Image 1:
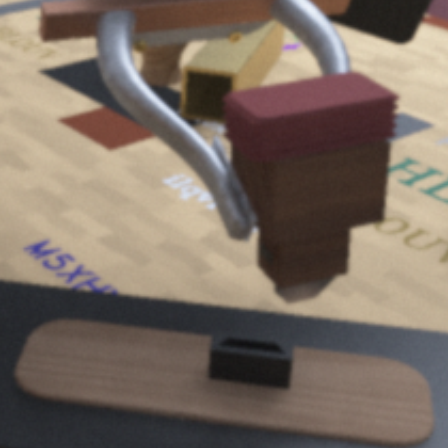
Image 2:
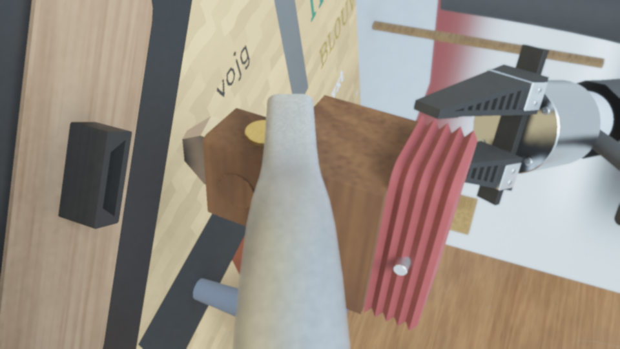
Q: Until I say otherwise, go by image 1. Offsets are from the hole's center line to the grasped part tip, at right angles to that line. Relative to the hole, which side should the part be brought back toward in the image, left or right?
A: Left
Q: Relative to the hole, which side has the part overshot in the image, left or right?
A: Right
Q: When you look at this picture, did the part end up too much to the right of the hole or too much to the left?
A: right
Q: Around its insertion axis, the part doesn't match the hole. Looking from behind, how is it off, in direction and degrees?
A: Counter-clockwise by 29°
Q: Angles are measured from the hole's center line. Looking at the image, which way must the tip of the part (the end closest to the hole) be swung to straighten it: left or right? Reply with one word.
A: left
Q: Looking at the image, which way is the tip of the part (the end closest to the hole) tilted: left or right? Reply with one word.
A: right
